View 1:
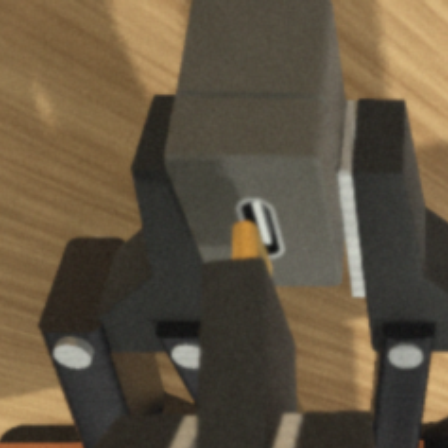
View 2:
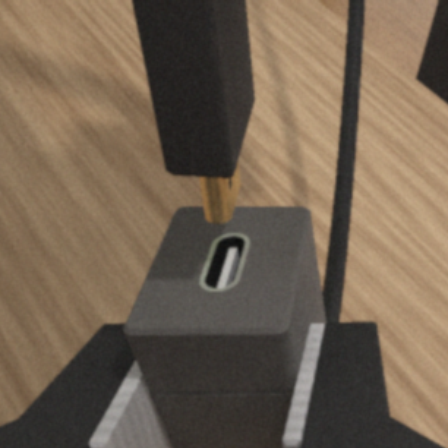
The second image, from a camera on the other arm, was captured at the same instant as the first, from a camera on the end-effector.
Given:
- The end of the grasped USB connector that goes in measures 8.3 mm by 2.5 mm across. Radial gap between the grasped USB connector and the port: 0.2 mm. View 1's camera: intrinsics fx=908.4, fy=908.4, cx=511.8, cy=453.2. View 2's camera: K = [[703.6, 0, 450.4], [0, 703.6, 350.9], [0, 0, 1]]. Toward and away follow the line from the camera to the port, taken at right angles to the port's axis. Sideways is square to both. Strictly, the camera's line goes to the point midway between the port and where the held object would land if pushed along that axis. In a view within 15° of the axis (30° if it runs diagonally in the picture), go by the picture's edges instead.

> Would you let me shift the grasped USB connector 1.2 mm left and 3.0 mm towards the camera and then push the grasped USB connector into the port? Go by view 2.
No. Swing the grasped USB connector's rear end 4° left, pivoting on its tip. Roll it 2° clockwise, as seen from its rear end. Then make that move, and slide it straight in.
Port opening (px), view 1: (261, 229)
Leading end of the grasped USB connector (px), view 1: (252, 246)
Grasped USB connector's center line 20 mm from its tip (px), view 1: (251, 420)
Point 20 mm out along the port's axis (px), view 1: (243, 391)
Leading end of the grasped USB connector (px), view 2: (223, 201)
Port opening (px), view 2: (225, 261)
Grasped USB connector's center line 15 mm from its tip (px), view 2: (202, 50)
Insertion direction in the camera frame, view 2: [-0.02, 0.71, 0.70]
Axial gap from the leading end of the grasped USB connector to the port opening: 4.9 mm
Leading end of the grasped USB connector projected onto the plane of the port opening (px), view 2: (233, 242)
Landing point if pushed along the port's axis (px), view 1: (257, 208)
